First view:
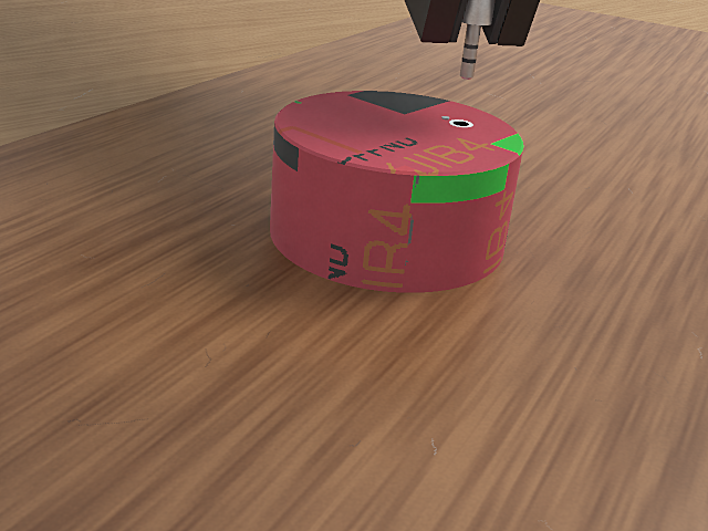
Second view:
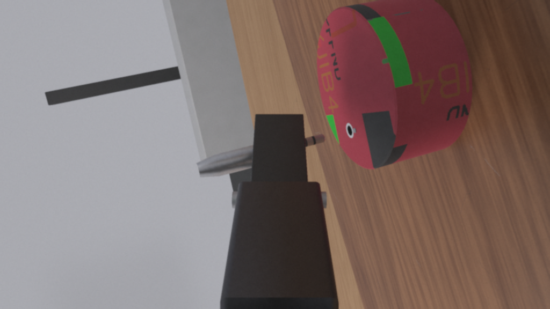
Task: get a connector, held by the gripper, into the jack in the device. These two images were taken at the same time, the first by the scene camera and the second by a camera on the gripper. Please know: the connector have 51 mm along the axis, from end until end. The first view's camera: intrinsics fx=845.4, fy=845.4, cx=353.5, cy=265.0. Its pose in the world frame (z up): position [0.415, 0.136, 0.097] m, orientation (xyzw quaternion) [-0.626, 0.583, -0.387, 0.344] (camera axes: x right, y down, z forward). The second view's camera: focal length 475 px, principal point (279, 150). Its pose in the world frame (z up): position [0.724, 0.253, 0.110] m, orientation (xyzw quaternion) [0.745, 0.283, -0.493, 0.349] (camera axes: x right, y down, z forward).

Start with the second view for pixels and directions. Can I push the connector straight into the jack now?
Yes. It's lined up and straight, so push it straight in.
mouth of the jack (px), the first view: (460, 123)
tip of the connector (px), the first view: (466, 78)
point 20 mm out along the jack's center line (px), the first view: (472, 45)
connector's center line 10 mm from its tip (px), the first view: (472, 38)
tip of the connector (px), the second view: (323, 137)
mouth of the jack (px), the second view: (349, 130)
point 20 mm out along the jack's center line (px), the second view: (304, 142)
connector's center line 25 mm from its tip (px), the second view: (264, 153)
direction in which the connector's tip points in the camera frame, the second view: [0.93, -0.24, 0.27]
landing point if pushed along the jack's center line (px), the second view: (350, 130)
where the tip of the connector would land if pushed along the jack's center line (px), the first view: (459, 123)
